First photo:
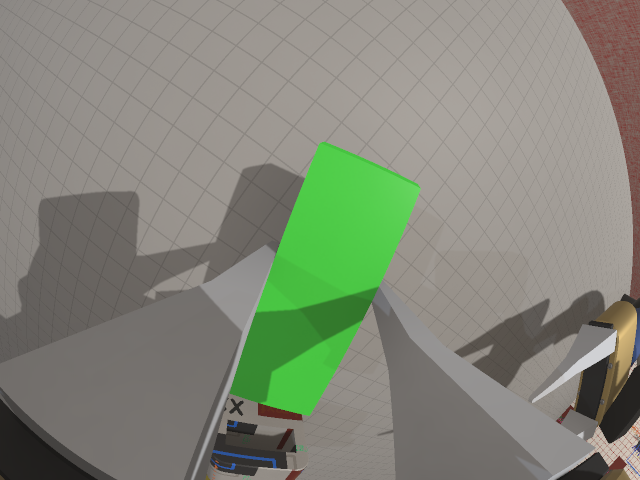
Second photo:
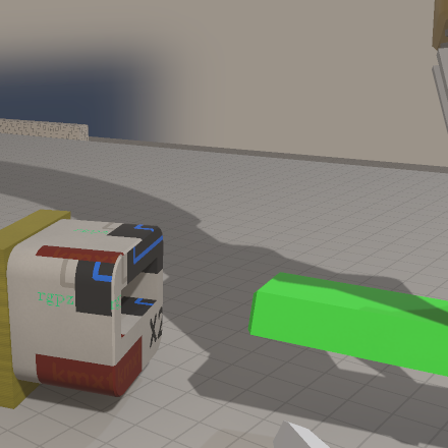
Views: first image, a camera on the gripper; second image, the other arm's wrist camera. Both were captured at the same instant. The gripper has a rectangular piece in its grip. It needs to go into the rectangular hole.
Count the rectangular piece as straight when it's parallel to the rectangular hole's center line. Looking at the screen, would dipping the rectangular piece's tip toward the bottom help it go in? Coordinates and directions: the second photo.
Yes
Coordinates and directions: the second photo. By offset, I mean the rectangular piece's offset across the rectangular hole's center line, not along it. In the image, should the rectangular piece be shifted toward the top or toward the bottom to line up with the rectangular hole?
Toward the bottom
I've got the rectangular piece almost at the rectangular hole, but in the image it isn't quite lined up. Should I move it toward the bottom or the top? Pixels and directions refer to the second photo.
bottom
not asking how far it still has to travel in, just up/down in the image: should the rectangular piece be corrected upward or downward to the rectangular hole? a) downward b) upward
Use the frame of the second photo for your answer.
a
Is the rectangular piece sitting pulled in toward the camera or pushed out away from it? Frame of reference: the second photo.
Pushed out away from the camera, 3.4 mm.
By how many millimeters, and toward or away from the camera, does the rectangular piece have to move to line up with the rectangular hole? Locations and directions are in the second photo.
3.4 mm toward the camera.
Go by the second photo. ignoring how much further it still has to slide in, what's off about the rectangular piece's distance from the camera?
it's too far
